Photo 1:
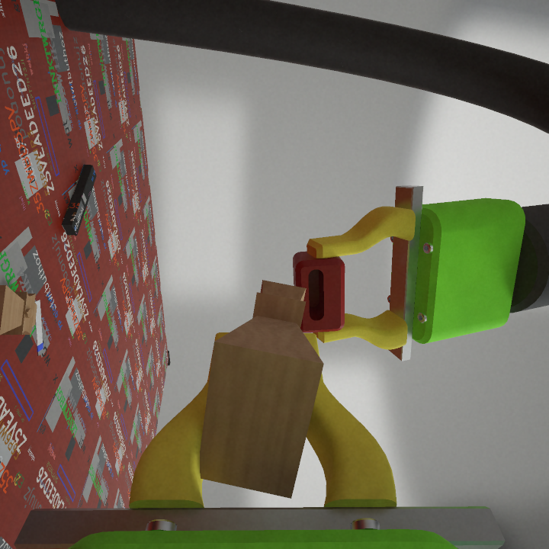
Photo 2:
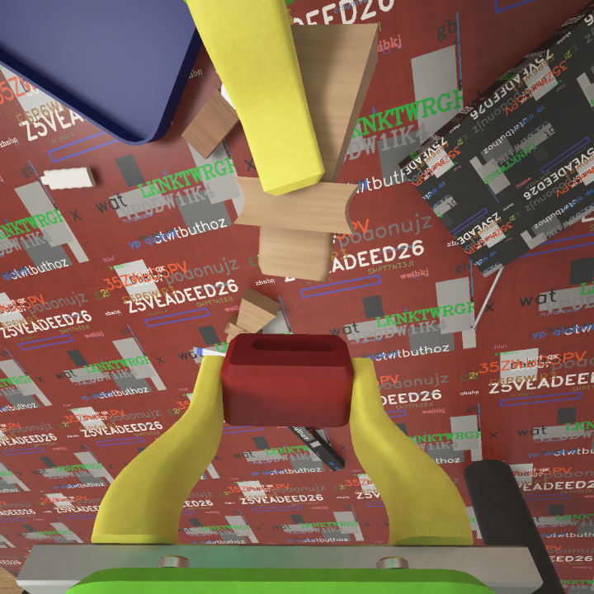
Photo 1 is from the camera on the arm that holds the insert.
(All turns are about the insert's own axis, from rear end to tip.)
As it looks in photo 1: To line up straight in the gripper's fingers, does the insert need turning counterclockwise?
yes
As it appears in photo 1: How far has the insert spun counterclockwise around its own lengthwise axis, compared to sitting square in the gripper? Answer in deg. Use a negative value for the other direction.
-9
